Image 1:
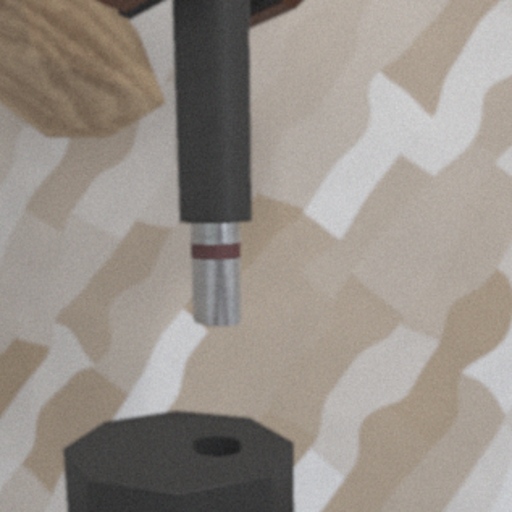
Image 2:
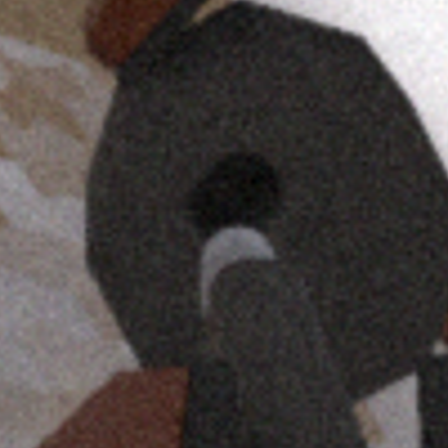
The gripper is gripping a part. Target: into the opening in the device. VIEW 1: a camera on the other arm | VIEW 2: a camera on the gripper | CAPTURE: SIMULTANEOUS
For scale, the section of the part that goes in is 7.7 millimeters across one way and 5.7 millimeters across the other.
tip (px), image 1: [217, 322]
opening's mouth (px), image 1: [217, 445]
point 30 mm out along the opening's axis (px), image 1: [211, 240]
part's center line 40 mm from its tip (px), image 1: [210, 26]
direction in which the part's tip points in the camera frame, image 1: [0.05, 0.98, 0.20]
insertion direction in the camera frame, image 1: [0.05, 0.98, 0.19]
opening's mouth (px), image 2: [235, 200]
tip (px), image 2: [236, 274]
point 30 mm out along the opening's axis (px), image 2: [267, 316]
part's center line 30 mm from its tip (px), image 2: [279, 420]
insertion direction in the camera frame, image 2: [-0.07, -0.09, 0.99]
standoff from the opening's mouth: 18.1 mm
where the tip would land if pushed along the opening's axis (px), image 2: [220, 208]
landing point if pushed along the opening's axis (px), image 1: [220, 441]
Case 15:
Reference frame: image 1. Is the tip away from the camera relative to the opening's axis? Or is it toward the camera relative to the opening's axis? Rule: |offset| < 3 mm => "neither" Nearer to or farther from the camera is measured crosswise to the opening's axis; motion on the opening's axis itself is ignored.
neither
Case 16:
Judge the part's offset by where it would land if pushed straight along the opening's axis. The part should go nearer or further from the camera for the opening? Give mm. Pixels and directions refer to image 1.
Nearer, 1.4 mm.
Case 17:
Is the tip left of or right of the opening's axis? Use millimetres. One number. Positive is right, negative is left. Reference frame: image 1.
+0.5
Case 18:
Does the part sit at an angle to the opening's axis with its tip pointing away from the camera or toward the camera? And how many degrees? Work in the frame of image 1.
away, 1°
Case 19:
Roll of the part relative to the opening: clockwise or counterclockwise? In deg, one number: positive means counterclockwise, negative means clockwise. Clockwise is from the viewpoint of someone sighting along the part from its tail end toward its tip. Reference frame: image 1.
+37
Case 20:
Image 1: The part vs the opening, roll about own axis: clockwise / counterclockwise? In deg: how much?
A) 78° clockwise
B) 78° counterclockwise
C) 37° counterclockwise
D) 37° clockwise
C
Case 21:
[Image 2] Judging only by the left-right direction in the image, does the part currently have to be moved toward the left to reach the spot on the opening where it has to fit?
No
